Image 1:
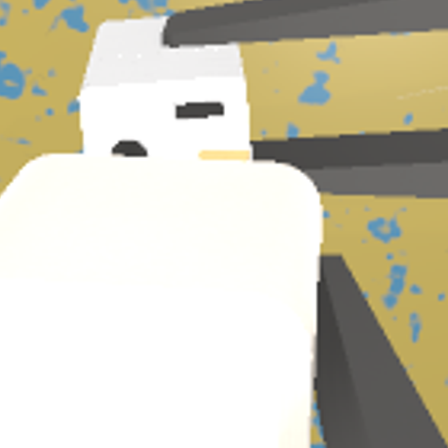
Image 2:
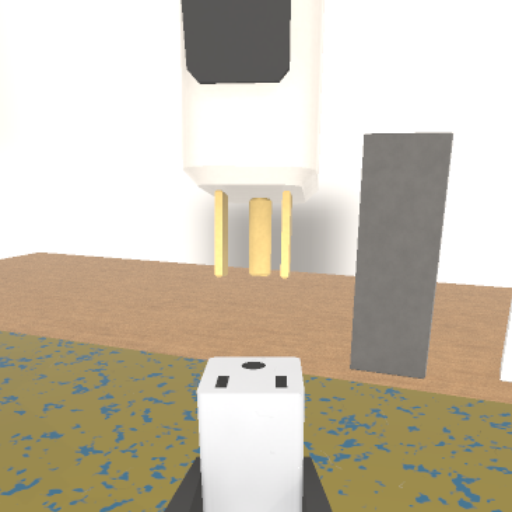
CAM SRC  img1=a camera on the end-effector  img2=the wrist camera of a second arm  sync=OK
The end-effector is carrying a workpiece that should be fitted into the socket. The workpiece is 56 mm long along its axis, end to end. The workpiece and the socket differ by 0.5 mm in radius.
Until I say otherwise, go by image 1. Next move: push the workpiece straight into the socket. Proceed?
No. Swing the workpiece's back end 8° to the right, pivoting on its tip. Roll it 5° anticlockwise, as seen from its back end. Shift the workpiece 2.5 mm to the left and 1.5 mm away from the viewer. Then push it straight in.
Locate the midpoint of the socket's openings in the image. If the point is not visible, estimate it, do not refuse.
(168, 153)
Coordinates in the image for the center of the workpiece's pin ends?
(185, 198)
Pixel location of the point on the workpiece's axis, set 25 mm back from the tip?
(156, 276)
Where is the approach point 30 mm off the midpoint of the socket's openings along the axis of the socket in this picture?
(165, 231)
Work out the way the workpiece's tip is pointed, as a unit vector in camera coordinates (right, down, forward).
[0.13, -0.27, 0.95]
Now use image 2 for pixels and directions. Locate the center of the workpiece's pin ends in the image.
(256, 276)
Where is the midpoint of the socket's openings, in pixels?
(252, 373)
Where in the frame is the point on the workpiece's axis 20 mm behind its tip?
(257, 173)
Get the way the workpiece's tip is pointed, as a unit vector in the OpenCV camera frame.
[-0.02, 0.98, 0.21]
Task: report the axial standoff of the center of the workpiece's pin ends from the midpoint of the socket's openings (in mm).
22.2
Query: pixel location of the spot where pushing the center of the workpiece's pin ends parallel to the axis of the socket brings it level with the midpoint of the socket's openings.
(257, 377)
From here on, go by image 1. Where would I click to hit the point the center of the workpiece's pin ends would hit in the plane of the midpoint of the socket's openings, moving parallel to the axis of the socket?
(185, 144)
